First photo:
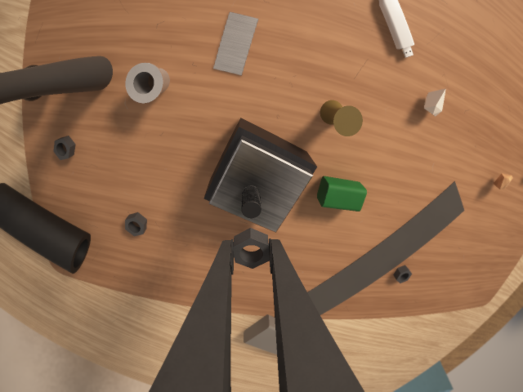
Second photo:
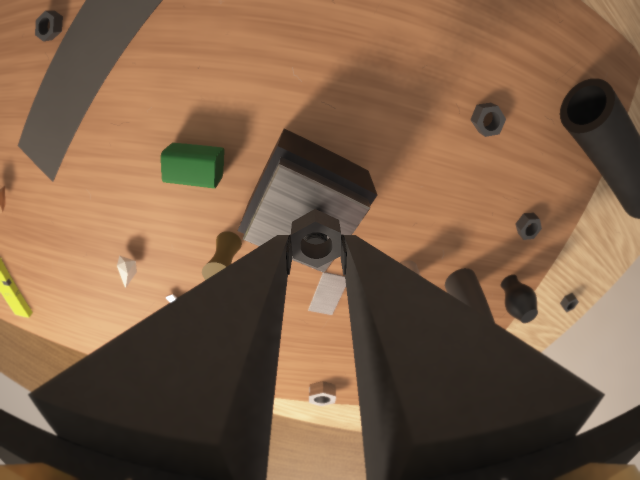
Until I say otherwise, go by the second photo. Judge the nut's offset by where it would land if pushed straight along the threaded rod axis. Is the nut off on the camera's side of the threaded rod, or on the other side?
the camera's side
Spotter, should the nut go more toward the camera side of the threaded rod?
No
